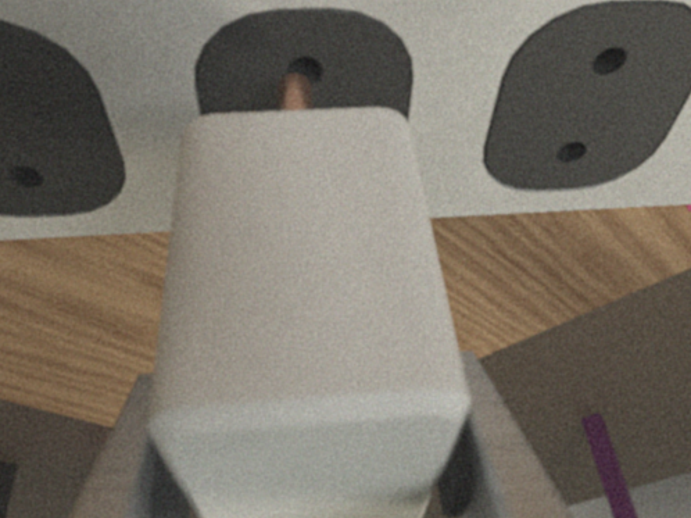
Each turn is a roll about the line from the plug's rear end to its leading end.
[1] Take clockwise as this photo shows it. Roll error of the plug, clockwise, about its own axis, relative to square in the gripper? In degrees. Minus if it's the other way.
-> 0
